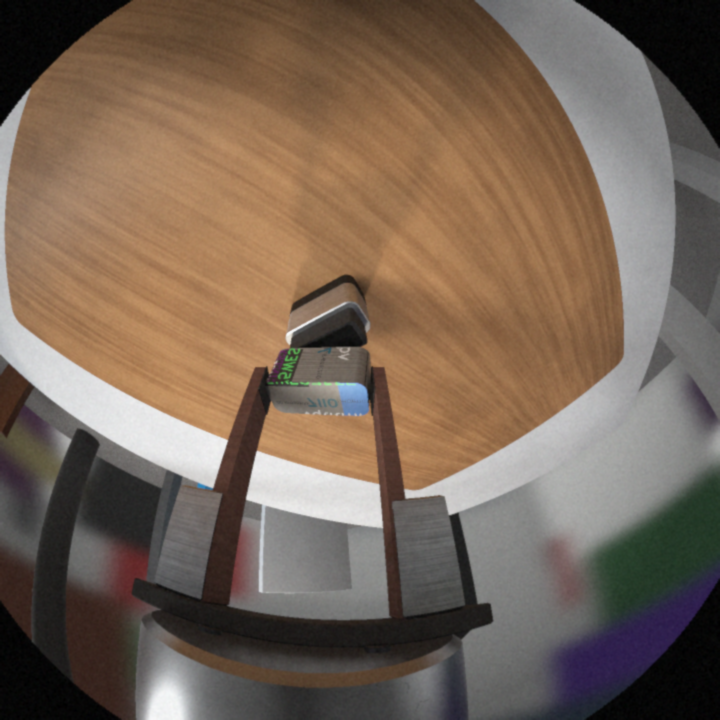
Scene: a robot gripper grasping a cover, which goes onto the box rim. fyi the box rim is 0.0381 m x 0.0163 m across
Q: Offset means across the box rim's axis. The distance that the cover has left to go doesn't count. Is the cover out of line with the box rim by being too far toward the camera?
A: No
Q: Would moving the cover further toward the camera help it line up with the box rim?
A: Yes
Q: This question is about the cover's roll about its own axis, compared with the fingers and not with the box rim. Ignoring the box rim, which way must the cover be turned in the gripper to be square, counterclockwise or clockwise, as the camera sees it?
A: It must be turned clockwise in the gripper.
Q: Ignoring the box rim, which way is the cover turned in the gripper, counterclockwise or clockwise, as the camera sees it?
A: It's turned counterclockwise in the gripper.
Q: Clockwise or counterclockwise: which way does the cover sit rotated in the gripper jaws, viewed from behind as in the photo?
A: Counterclockwise
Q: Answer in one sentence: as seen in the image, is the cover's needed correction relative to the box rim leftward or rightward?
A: Its needed correction is rightward.
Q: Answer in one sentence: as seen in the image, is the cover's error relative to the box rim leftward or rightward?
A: Its error is leftward.
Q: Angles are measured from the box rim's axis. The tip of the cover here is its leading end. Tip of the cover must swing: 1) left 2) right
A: 1
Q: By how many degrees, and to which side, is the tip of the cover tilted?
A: 10.4° to the right
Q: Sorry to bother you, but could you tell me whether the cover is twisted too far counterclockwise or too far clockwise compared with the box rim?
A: Clockwise
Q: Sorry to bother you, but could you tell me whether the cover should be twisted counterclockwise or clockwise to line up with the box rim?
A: Counterclockwise
